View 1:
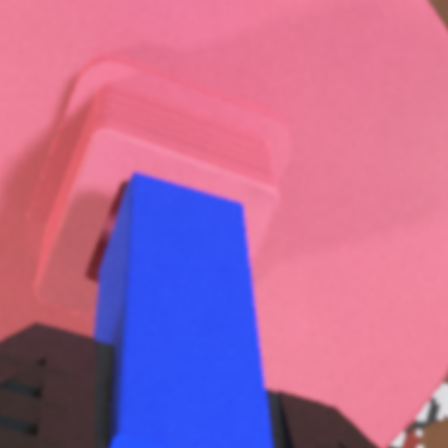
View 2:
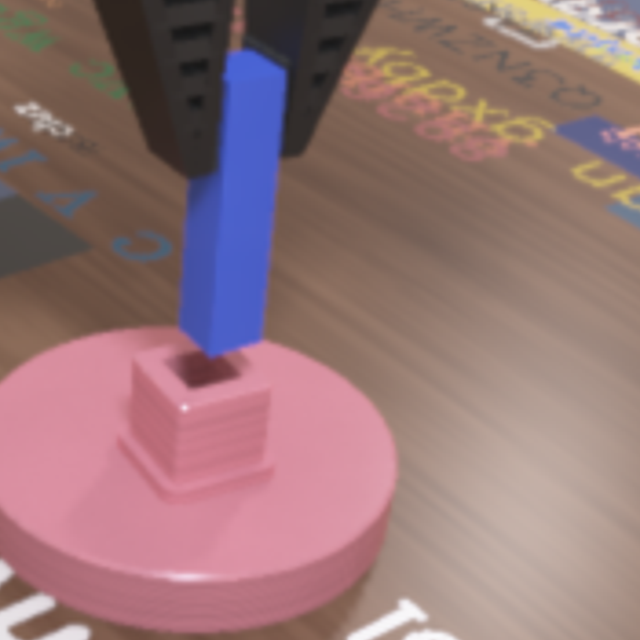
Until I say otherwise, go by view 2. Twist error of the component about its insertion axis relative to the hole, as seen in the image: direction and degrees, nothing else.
counterclockwise 3.3°
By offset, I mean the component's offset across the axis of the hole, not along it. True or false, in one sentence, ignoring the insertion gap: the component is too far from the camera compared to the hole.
False, it is not too far from the camera.
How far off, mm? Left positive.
-2 mm
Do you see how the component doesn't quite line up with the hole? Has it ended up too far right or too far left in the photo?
It's ended up too far right.
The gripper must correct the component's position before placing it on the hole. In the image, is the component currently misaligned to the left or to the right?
To the right
